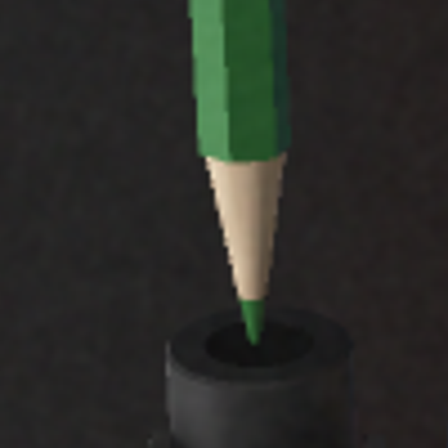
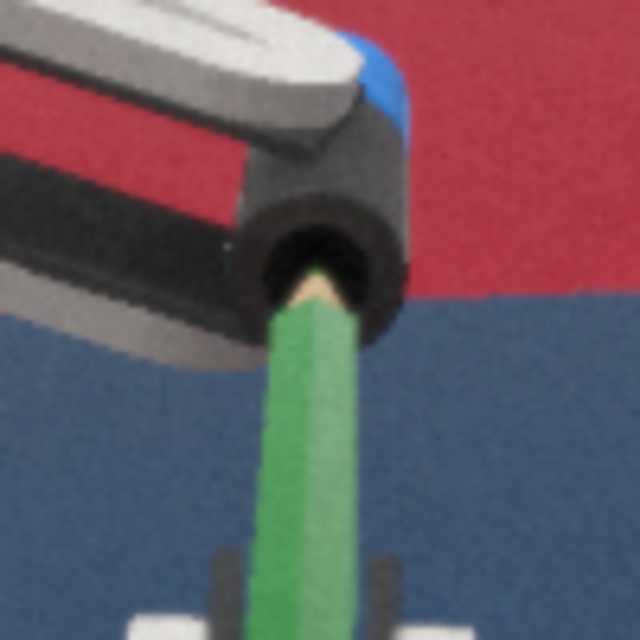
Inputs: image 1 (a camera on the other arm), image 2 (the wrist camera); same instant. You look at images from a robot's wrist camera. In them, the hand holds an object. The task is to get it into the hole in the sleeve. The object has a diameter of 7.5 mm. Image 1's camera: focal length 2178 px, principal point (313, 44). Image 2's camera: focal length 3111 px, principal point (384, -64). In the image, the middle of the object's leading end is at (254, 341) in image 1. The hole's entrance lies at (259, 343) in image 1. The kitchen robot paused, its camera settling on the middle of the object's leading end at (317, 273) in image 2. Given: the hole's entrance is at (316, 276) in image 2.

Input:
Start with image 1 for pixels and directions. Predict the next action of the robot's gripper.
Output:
It's lined up and straight, so guide it straight in.
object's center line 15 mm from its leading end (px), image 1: (246, 170)
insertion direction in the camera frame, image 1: [0.03, 0.95, 0.30]
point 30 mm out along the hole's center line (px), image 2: (305, 403)
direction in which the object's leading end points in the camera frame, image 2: [-0.01, -0.21, 0.98]
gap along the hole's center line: 0.0 cm
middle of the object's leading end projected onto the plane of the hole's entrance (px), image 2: (317, 272)
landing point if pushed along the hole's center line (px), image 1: (255, 343)

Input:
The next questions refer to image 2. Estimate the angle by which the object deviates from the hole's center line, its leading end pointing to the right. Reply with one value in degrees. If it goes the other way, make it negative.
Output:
-1
